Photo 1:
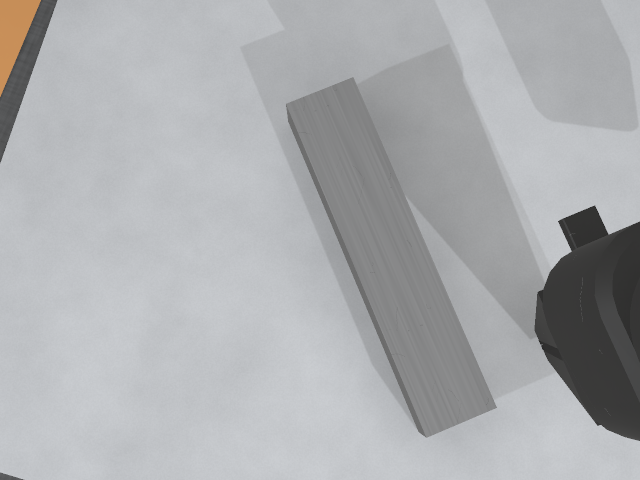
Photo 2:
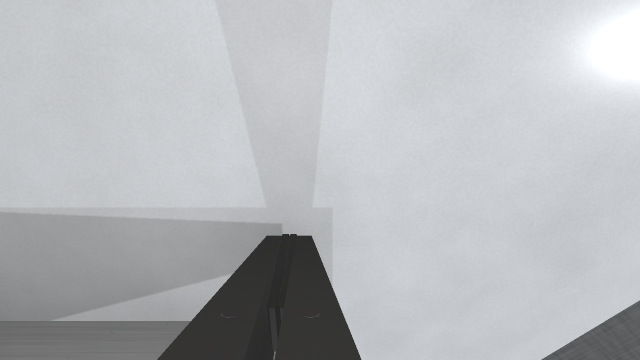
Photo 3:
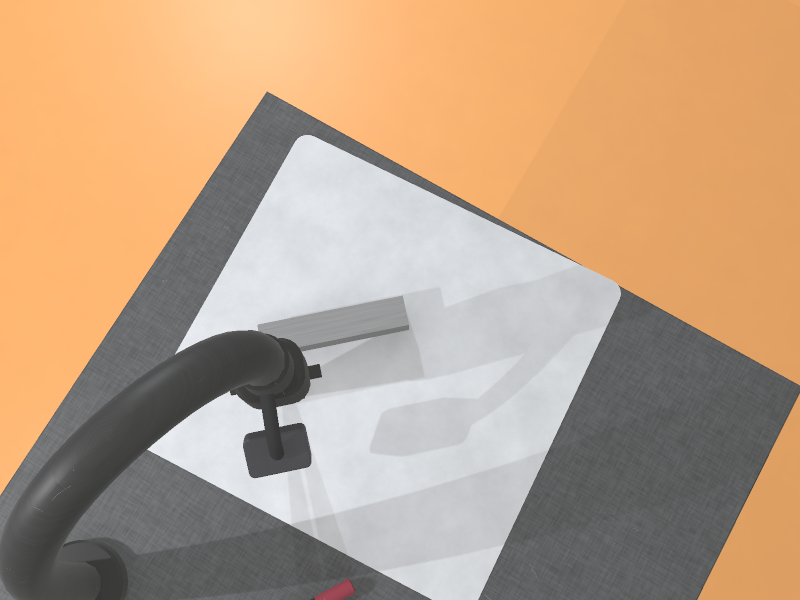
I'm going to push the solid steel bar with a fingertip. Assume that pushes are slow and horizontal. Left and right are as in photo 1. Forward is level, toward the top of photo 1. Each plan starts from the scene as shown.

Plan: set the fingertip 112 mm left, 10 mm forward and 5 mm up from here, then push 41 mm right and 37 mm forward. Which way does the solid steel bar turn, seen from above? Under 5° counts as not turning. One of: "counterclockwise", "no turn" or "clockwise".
no turn

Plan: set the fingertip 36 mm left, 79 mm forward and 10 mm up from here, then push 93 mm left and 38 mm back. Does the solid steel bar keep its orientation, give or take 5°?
No

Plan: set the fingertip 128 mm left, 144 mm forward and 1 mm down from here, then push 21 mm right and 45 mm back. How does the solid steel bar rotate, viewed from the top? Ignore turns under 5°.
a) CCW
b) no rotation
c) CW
b

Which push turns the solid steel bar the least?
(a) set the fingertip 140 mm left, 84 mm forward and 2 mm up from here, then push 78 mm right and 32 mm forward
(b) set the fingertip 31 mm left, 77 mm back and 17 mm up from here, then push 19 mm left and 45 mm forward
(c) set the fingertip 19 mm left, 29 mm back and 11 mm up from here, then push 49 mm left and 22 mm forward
(b)

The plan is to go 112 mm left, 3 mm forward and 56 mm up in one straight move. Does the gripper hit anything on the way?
Yes.

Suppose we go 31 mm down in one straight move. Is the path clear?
No
